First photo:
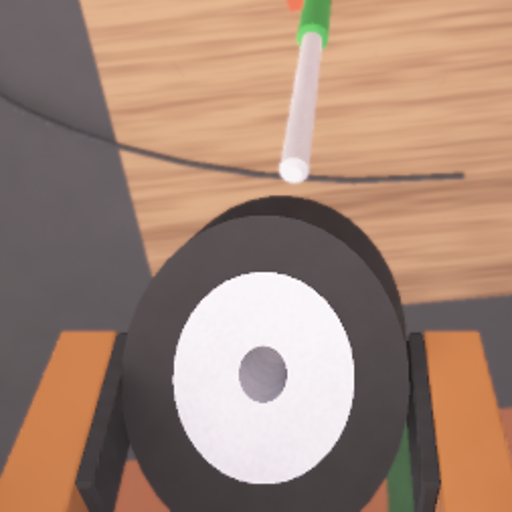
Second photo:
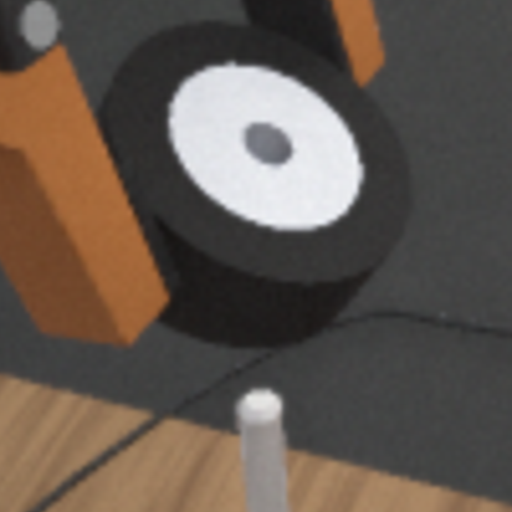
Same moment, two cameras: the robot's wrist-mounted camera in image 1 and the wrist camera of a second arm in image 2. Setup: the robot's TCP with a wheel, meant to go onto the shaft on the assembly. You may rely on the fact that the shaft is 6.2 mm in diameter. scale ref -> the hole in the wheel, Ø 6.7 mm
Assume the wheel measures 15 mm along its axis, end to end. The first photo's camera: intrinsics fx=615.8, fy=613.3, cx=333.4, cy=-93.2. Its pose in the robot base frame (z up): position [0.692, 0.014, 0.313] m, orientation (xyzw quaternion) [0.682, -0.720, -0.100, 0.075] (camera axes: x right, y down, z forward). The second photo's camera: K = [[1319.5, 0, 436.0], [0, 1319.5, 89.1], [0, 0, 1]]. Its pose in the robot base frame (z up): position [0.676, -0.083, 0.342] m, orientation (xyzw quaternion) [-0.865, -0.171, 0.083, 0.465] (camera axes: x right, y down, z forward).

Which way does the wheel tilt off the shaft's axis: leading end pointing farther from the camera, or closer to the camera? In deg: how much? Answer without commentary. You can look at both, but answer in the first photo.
farther, 29°
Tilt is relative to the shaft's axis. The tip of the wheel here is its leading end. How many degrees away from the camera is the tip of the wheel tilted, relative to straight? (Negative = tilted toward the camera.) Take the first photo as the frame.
29°
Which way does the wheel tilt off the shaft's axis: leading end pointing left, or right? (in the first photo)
right
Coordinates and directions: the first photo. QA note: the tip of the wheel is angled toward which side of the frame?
Right
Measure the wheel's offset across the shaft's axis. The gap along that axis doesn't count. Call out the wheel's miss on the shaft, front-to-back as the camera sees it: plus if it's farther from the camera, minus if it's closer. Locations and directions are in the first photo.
+2.6 mm
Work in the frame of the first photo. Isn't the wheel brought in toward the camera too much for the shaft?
No
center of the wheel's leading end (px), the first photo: (281, 328)
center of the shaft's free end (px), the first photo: (293, 174)
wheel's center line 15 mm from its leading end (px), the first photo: (263, 373)
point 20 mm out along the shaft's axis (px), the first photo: (283, 249)
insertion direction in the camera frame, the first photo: [0.03, -0.25, 0.97]
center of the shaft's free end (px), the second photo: (258, 400)
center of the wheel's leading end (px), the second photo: (220, 216)
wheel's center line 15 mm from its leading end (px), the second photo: (267, 144)
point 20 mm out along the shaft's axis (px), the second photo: (249, 294)
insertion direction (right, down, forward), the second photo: [-0.02, 0.83, 0.55]
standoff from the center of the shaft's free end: 33.1 mm
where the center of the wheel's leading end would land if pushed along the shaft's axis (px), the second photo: (237, 398)
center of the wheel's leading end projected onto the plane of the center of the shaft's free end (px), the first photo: (298, 185)
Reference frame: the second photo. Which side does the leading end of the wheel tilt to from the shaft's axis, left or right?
left
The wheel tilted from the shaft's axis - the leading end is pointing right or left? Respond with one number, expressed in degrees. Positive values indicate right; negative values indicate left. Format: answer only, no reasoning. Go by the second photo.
-25
